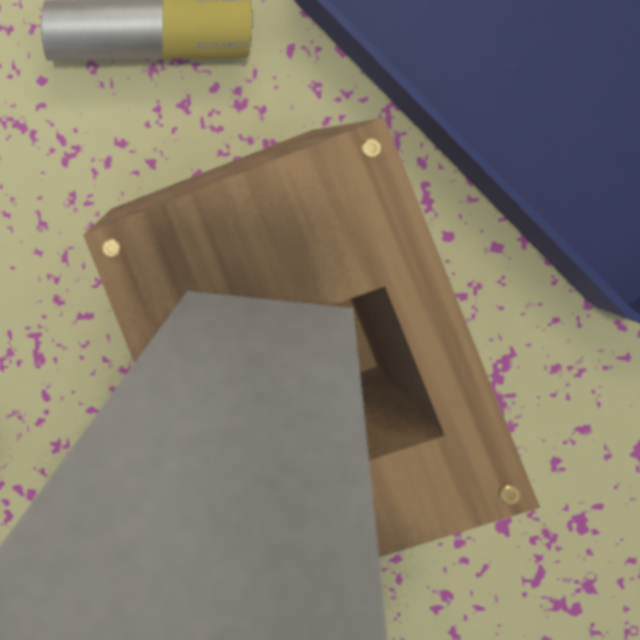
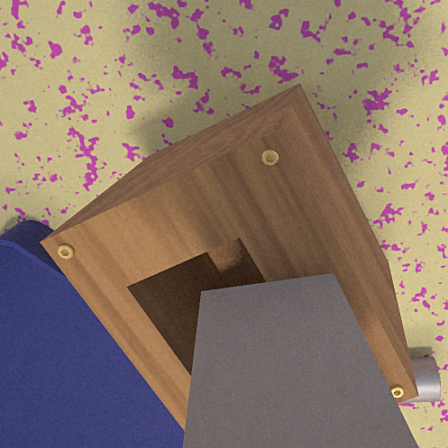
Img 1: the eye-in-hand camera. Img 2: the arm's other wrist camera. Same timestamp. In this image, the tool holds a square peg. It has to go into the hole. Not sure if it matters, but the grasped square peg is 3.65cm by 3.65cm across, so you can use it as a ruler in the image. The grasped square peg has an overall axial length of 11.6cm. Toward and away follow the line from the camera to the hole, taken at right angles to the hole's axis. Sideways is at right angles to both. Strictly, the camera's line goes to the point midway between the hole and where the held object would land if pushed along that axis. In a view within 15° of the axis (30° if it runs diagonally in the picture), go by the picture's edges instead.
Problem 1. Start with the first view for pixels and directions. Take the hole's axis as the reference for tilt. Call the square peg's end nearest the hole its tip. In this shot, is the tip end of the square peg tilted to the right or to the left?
It's tilted to the right.
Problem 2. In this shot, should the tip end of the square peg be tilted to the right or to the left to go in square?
It should be tilted to the left.
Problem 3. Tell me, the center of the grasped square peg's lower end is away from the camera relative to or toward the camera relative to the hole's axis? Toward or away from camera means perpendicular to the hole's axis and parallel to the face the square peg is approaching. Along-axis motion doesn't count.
Toward
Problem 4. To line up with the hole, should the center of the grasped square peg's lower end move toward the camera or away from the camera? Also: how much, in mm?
Away, 13.0 mm
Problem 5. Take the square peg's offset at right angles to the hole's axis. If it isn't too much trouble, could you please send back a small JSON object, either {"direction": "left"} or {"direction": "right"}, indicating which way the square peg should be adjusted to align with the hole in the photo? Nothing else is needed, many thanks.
{"direction": "right"}
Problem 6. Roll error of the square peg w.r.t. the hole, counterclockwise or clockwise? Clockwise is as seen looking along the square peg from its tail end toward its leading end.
Clockwise
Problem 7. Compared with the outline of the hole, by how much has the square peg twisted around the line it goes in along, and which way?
Clockwise, 24°.
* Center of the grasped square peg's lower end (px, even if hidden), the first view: (264, 374)
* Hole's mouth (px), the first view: (337, 387)
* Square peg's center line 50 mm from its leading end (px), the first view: (236, 491)
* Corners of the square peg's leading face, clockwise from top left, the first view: (193, 295), (346, 311), (338, 456), (189, 431)
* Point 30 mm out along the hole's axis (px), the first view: (374, 439)
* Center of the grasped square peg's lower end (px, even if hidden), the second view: (273, 337)
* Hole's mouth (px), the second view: (215, 312)
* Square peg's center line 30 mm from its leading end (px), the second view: (285, 413)
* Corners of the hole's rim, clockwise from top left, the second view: (126, 286), (239, 237), (299, 337), (193, 379)
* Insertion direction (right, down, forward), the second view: [0.00, -0.33, 0.94]
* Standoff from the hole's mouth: 6.6 mm
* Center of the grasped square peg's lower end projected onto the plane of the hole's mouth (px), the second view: (276, 322)
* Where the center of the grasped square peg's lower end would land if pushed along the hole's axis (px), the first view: (260, 365)
